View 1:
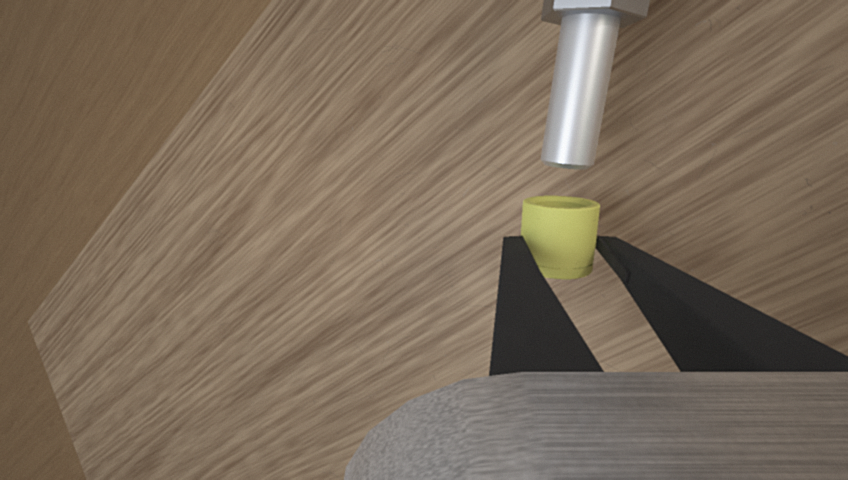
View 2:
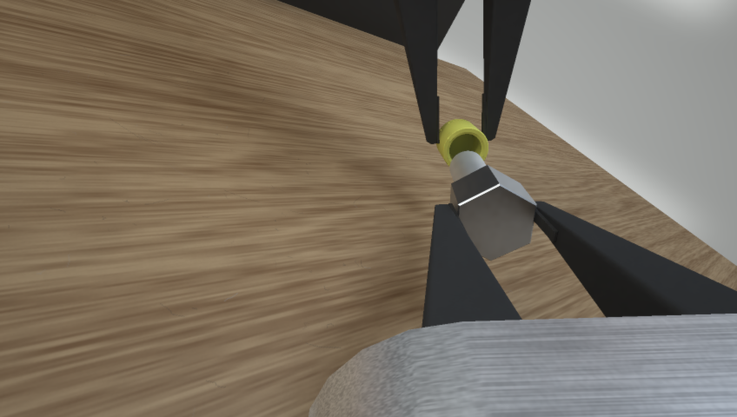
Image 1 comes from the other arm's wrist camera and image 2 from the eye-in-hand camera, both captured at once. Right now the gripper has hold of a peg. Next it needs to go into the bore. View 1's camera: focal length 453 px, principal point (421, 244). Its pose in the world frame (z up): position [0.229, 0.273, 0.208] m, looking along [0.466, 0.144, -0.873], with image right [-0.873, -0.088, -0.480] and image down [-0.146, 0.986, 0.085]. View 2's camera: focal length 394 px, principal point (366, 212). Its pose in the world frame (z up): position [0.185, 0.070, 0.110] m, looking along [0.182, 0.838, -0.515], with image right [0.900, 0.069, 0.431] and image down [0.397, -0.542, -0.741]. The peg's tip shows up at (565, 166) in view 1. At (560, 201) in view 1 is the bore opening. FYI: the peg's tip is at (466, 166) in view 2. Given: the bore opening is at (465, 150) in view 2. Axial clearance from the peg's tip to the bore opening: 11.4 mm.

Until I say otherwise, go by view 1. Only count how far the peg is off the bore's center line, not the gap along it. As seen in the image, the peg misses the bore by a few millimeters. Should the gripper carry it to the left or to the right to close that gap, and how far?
To the left, 0.6 mm
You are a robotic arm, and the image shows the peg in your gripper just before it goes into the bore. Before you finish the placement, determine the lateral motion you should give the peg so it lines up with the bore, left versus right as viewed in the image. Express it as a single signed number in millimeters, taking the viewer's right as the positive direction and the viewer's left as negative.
-0.6 mm
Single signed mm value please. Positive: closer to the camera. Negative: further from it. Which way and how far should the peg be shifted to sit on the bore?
5.7
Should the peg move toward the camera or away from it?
toward
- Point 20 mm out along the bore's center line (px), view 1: (566, 142)
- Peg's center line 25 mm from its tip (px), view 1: (578, 91)
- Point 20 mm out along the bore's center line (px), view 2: (475, 161)
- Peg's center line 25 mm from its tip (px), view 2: (474, 182)
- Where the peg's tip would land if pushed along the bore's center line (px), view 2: (461, 159)
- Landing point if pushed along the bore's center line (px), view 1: (562, 199)
